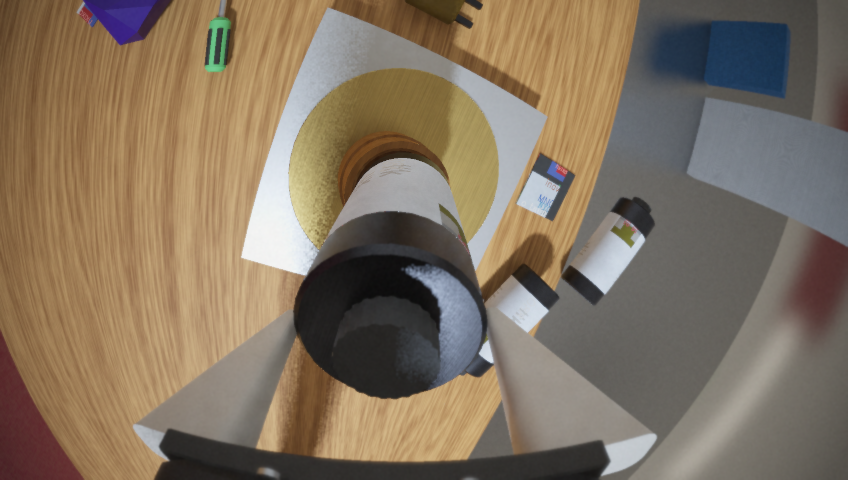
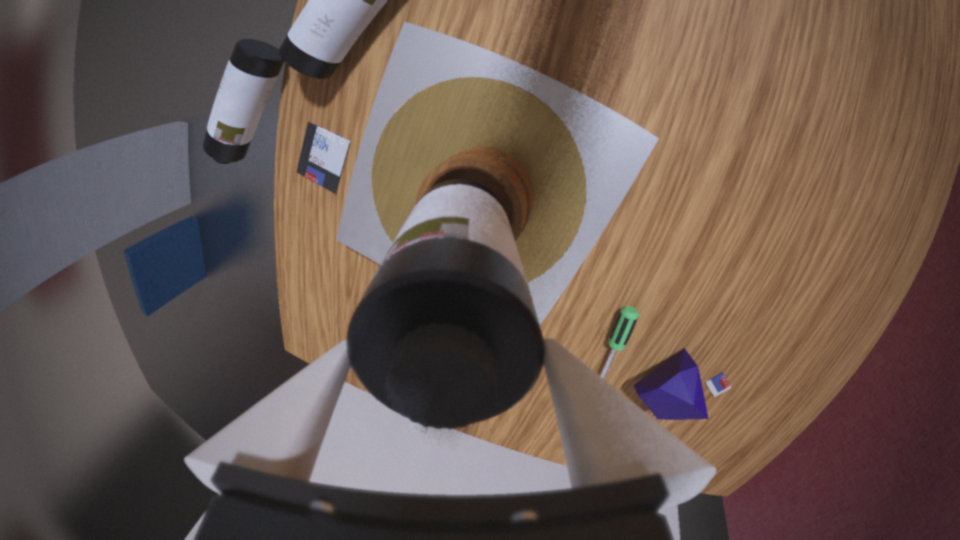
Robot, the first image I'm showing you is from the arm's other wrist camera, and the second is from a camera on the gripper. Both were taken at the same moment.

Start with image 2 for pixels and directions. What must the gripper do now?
Swing the held part's back end 15 deg left, pivoting on its leading end. Move the held part 2.7 mm up in the image. Then push it straight in.
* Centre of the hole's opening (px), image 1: (398, 195)
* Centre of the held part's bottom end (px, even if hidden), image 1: (404, 197)
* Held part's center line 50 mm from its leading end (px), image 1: (400, 229)
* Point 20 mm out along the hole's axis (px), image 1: (405, 203)
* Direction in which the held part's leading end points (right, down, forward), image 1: [-0.02, -0.42, 0.91]
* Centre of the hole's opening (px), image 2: (466, 213)
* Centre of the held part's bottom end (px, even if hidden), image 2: (459, 225)
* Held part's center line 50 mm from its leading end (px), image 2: (455, 256)
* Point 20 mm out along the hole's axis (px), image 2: (457, 223)
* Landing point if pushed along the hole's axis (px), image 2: (466, 217)
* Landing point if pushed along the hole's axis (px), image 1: (398, 191)
